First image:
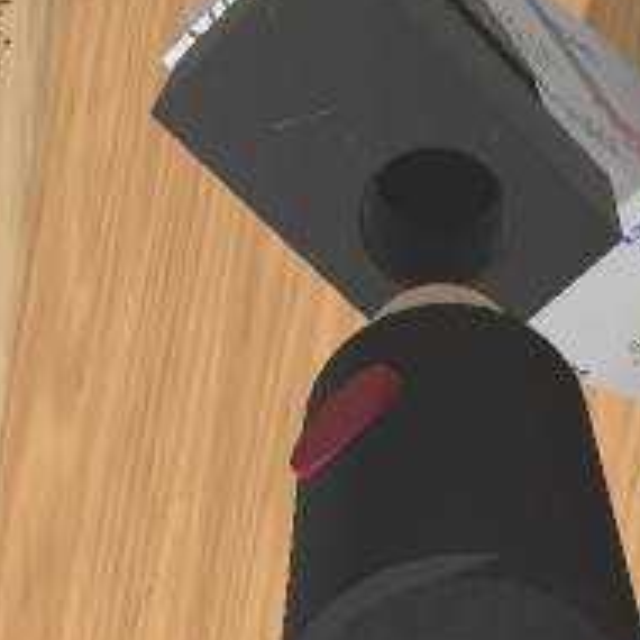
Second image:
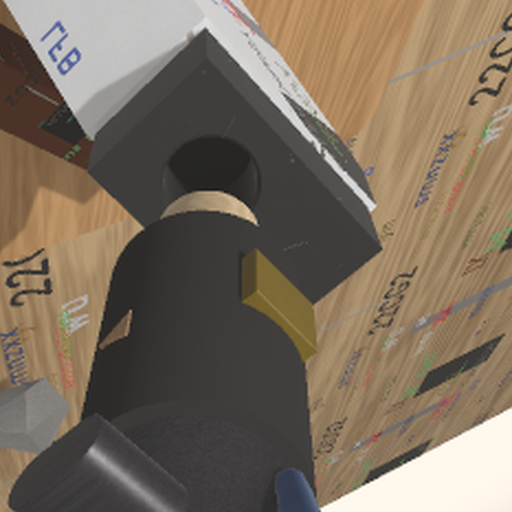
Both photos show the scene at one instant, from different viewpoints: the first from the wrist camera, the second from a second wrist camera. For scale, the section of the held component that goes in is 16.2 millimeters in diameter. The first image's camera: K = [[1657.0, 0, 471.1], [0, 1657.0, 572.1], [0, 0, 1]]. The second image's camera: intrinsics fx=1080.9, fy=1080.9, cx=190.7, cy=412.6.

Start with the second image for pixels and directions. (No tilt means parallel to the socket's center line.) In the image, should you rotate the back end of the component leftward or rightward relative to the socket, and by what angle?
Rightward, 3°

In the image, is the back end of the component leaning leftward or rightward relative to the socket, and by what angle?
Leftward, 3°

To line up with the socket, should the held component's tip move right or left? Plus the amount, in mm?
0.7 mm right

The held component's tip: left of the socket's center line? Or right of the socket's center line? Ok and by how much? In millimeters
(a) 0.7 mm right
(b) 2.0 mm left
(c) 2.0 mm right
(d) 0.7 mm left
d

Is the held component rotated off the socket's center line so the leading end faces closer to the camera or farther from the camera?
Closer

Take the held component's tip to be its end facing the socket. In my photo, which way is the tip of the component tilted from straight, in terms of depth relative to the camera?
Toward the camera

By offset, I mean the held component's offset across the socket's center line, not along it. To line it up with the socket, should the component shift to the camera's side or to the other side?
the other side

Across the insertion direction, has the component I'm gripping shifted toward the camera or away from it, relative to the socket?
It has shifted toward the camera.
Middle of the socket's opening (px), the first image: [436, 220]
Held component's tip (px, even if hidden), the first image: [440, 355]
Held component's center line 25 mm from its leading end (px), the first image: [448, 464]
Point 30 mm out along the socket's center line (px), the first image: [431, 327]
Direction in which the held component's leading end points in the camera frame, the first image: [-0.05, -0.51, 0.86]
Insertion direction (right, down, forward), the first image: [0.00, -0.54, 0.84]
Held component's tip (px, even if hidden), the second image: [208, 237]
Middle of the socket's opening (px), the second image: [210, 184]
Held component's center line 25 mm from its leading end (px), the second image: [202, 318]
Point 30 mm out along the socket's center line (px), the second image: [213, 253]
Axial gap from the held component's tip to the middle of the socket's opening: 30.5 mm
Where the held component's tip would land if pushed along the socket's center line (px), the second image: [205, 168]
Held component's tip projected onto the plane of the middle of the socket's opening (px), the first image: [444, 245]

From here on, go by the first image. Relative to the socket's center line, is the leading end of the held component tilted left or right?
Left

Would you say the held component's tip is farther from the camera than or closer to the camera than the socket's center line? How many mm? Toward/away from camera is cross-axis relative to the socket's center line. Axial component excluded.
3.0 mm farther

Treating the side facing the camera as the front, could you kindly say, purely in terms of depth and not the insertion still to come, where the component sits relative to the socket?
Behind it
